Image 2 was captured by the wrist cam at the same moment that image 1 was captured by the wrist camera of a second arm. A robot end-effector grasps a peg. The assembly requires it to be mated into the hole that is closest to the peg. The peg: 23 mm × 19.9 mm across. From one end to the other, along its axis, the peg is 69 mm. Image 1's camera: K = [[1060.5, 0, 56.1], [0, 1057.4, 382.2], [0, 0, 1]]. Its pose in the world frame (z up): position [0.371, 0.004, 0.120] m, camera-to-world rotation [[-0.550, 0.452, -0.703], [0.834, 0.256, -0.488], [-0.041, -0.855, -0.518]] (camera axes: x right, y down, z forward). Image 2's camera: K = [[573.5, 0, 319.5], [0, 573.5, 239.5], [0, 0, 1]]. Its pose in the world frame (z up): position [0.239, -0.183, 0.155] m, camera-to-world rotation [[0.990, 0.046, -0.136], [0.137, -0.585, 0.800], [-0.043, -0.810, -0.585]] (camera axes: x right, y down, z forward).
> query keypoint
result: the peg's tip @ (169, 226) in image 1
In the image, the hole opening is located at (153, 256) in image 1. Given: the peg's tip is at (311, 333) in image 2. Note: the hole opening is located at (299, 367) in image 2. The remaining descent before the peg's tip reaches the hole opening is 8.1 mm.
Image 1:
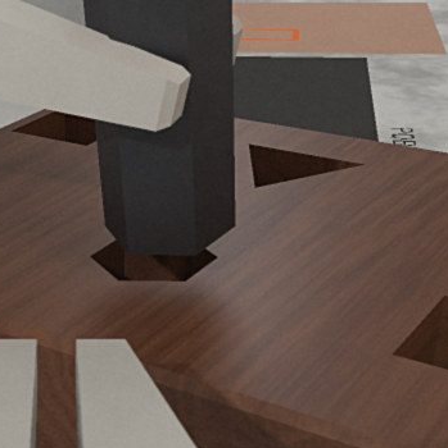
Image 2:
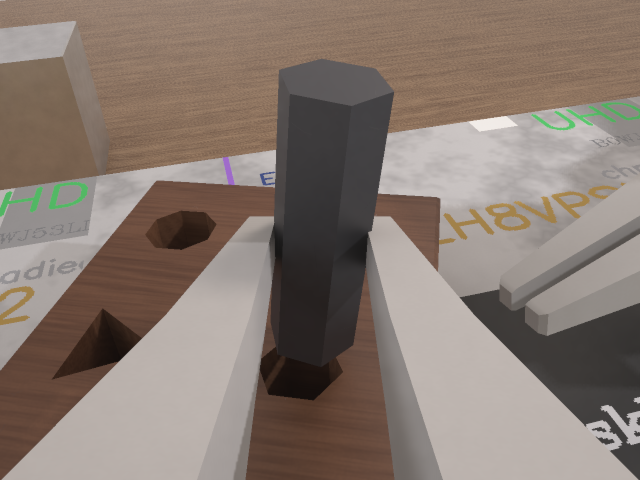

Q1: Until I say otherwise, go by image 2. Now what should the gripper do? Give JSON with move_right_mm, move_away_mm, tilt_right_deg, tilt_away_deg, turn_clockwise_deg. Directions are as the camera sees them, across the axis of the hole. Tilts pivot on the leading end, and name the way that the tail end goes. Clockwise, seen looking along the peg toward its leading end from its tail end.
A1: {"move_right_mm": -3.8, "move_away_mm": -3.9, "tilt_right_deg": -7, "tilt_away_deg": 2, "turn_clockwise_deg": -6}
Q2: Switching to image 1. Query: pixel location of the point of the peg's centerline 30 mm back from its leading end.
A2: (159, 59)
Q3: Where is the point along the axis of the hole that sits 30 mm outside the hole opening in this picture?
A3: (154, 94)
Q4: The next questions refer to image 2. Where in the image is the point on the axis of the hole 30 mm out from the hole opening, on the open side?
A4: (291, 280)
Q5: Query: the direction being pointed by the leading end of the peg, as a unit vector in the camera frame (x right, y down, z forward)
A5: [-0.08, 0.79, 0.60]
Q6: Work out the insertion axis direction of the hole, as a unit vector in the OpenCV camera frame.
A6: [0.04, 0.81, 0.58]
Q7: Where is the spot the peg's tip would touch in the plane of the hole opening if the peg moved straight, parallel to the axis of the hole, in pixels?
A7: (312, 354)
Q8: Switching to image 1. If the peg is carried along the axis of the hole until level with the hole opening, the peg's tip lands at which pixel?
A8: (168, 267)
